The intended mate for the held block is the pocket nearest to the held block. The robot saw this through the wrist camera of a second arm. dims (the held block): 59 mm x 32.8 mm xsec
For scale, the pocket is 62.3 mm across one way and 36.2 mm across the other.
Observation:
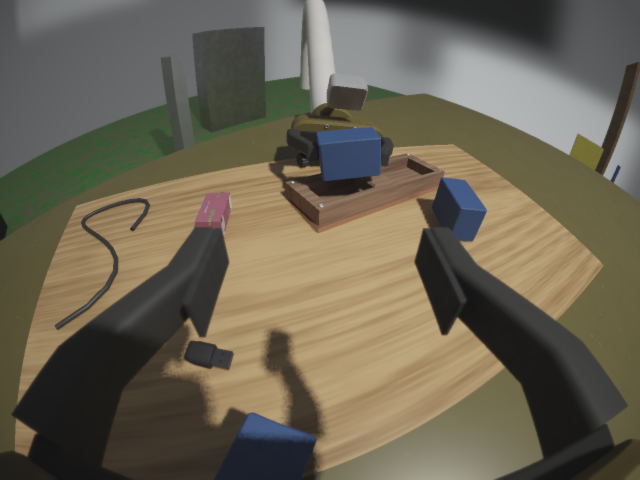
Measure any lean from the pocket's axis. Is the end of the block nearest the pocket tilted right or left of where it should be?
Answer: right
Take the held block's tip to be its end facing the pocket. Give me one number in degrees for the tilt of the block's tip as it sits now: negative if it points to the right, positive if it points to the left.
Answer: -6°
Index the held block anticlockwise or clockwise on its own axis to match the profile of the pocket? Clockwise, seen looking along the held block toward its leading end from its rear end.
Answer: anticlockwise
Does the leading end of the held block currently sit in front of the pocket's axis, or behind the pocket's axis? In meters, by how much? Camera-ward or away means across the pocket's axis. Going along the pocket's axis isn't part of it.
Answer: Hard to tell from this view: somewhere between 0.0030 m in front and 0.0070 m behind. A closer look or another angle would help.
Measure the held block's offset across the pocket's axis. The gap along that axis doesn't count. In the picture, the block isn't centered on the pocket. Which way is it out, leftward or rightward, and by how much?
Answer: Rightward, 7.4 mm
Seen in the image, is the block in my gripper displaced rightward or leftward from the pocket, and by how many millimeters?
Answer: Rightward, 7.4 mm
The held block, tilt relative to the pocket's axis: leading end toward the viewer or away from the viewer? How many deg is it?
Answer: 5° away
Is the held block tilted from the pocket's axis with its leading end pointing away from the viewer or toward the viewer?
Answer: away
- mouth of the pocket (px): (341, 185)
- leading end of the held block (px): (349, 171)
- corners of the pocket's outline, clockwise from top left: (307, 185), (354, 173), (375, 185), (326, 200)
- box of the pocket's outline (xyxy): [307, 173, 375, 200]
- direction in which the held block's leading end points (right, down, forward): [0.11, 0.75, 0.65]
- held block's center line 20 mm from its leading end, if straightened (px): (350, 153)
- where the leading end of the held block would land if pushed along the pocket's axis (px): (348, 184)
